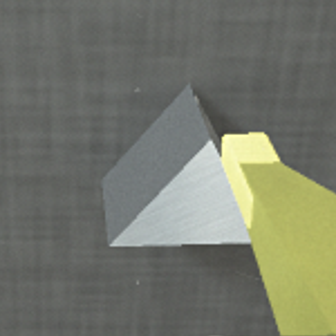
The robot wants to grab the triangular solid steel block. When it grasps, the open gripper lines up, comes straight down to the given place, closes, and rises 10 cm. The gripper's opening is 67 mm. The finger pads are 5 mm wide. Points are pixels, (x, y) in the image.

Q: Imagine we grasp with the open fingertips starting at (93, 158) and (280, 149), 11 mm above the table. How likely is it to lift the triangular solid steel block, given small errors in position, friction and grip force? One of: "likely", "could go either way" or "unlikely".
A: could go either way
